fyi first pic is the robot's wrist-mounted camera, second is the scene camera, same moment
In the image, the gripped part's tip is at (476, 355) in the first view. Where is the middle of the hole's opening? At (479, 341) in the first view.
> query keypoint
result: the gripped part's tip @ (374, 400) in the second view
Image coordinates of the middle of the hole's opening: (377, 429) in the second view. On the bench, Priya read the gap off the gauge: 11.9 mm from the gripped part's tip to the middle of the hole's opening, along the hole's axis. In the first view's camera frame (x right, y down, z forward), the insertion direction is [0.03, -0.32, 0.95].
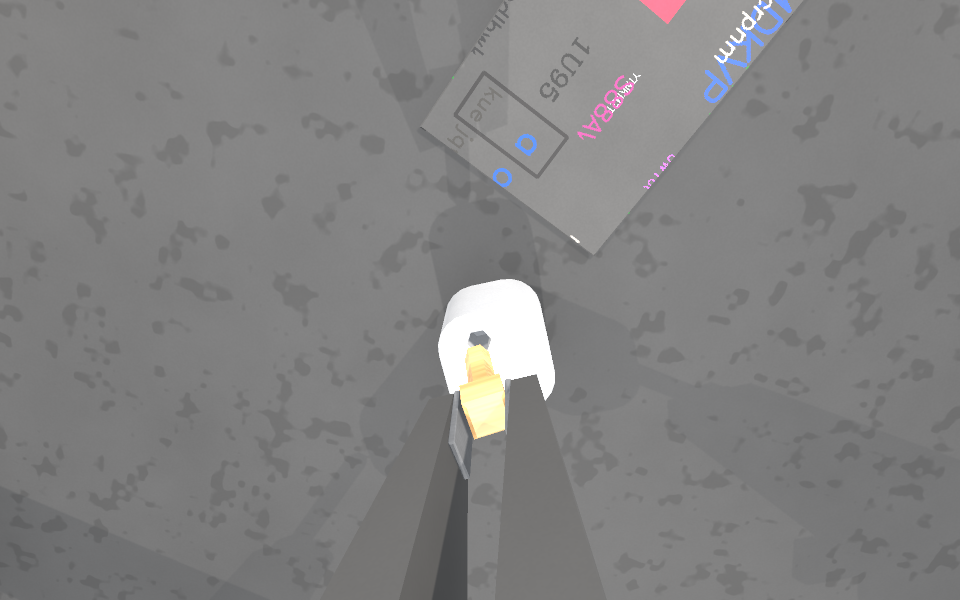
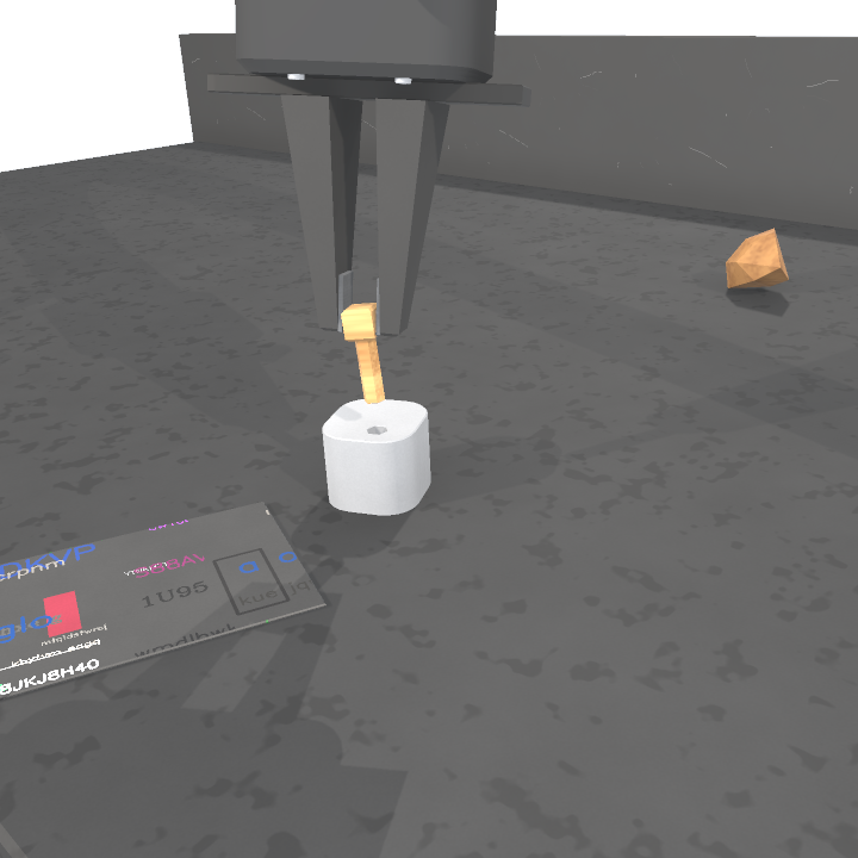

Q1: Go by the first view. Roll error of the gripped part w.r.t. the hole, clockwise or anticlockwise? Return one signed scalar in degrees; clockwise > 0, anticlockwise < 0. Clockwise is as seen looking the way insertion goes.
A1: -4
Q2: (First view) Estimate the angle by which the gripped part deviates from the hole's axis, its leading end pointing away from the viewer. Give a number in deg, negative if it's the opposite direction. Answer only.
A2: -1
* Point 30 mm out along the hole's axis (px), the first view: (476, 385)
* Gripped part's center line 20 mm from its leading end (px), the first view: (483, 388)
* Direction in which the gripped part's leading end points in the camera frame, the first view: [-0.09, -0.35, 0.93]
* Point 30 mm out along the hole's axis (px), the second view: (371, 352)
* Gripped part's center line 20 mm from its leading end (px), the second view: (366, 347)
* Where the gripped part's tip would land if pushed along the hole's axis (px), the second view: (377, 430)
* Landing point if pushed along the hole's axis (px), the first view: (478, 340)
